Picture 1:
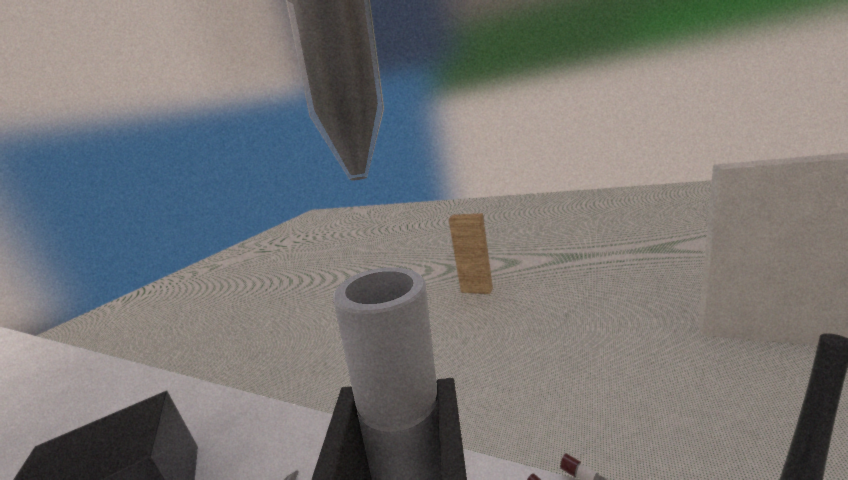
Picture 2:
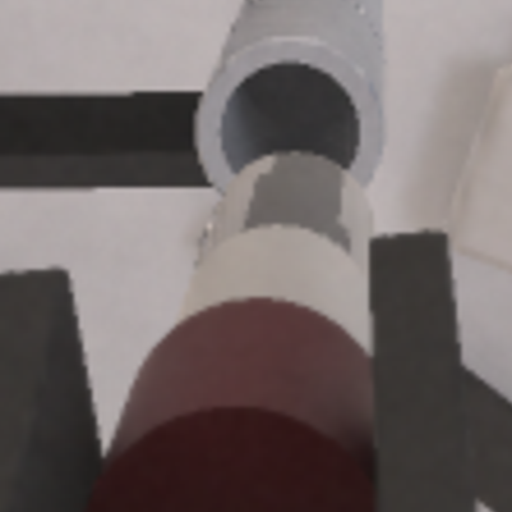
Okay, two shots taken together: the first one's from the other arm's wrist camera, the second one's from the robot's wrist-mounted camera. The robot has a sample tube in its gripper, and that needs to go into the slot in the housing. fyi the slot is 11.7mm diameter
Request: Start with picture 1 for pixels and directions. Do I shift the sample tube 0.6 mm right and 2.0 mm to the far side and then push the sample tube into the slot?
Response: No. That move goes the wrong way. Shift the sample tube 0.6 mm right and 2.0 mm to the near side. Then push it straight in.

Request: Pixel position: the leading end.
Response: [358, 178]

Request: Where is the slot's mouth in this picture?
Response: [379, 286]

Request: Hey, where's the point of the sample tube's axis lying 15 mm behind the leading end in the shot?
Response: [341, 74]

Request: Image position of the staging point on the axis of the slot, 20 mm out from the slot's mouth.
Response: [360, 169]

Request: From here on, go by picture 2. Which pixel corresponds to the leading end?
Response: [301, 188]

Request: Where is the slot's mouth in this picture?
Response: [289, 132]

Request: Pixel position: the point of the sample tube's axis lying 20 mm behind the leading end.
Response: [283, 292]

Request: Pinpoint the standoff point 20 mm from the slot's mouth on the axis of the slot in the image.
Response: [274, 209]

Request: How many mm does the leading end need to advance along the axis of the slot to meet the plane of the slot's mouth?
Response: 18.3 mm

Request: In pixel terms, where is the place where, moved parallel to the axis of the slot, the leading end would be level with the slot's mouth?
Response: [312, 120]

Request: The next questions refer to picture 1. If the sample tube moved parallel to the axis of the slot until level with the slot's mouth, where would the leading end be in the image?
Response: [375, 281]

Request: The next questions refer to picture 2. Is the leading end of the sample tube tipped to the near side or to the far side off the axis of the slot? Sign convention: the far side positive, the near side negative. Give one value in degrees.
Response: 0

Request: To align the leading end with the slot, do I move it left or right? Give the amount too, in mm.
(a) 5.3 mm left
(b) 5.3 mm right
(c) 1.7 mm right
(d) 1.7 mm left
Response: d
